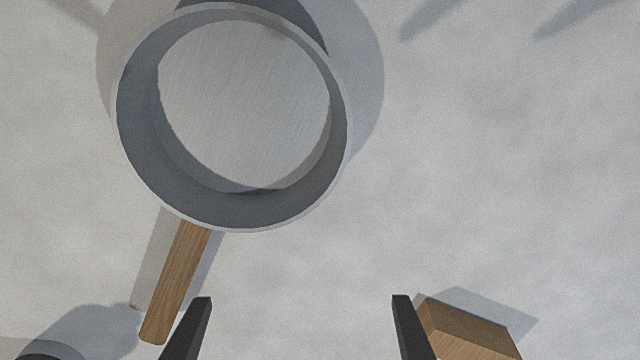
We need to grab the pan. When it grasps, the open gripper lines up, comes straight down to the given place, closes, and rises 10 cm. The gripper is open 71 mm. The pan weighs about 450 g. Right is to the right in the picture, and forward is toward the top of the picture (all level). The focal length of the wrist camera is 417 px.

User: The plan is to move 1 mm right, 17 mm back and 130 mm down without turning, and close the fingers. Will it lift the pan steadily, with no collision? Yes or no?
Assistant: No

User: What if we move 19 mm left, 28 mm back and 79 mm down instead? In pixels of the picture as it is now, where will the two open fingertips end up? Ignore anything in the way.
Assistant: (216, 243) and (336, 242)

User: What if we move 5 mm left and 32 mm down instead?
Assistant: (216, 252) and (370, 250)
